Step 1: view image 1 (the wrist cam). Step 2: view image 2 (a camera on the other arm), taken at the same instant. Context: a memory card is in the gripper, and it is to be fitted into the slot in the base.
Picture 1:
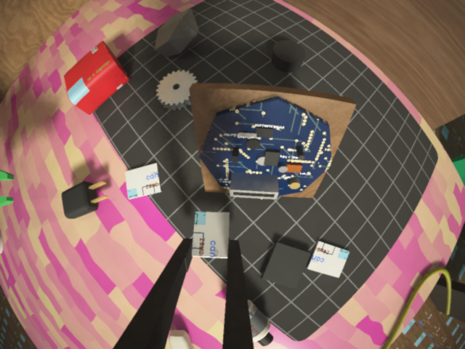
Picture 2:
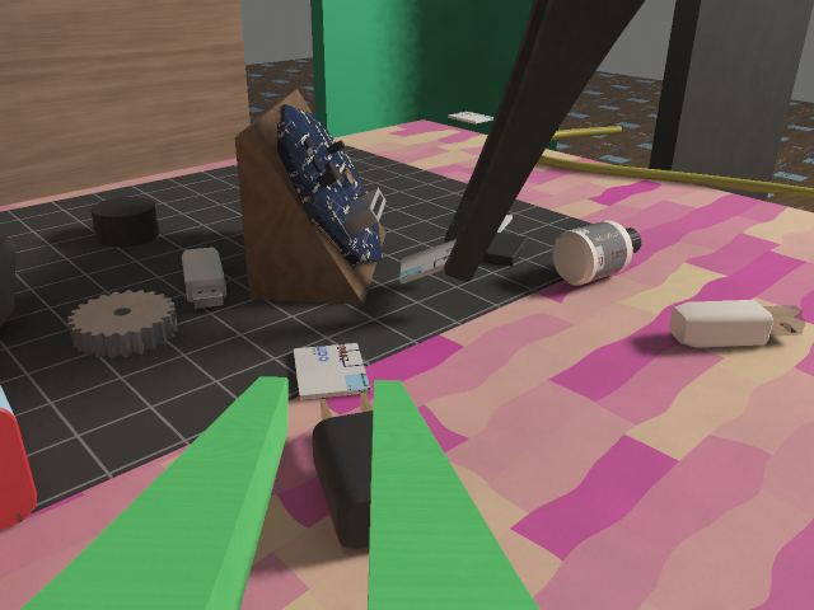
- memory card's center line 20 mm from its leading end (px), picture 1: (210, 239)
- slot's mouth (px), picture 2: (378, 204)
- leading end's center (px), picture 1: (212, 212)
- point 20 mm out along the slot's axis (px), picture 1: (253, 224)
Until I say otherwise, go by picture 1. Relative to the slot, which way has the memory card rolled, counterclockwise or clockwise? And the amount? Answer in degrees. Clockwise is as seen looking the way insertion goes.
0°
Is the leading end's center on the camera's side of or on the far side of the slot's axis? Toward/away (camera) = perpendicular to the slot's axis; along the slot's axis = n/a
far side
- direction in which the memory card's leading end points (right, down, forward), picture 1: [0.01, -0.85, 0.52]
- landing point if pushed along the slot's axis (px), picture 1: (212, 211)
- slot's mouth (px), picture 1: (253, 194)
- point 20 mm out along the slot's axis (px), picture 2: (416, 183)
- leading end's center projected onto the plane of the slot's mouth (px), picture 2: (399, 272)
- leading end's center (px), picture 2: (401, 271)
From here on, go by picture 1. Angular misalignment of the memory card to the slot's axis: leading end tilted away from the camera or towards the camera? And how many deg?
8° towards
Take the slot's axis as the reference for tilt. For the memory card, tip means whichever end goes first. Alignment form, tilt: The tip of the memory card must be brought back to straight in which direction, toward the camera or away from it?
The tip must be brought back 8° away from the camera.
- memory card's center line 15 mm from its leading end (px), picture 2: (434, 259)
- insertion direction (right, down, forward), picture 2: [-0.86, 0.42, 0.29]
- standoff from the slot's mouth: 1 mm
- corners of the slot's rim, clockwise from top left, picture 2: (379, 192), (383, 198), (376, 216), (372, 210)
